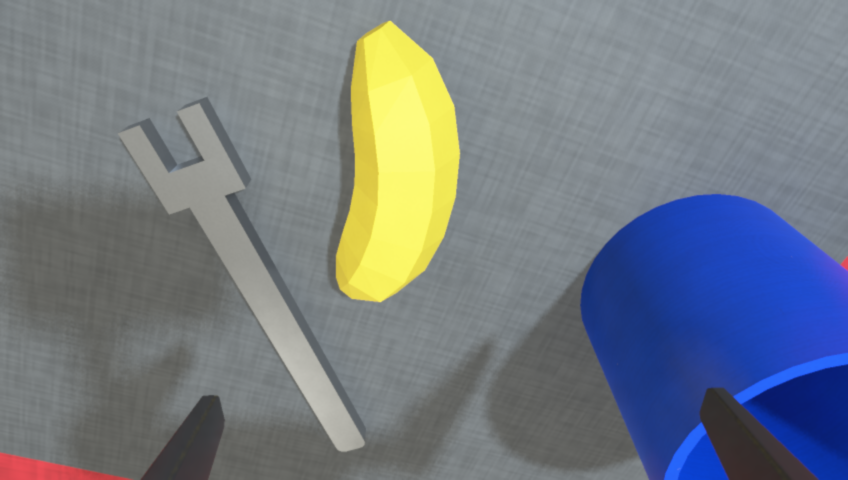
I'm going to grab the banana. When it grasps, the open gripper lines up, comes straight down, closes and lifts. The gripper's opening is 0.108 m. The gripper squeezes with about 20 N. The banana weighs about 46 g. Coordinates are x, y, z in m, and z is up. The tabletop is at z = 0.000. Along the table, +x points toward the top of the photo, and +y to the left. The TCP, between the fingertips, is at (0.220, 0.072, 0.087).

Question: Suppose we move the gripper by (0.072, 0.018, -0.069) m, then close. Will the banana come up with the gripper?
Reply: No.

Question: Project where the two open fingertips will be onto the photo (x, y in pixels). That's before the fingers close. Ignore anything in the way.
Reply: (183, 21) and (584, 18)
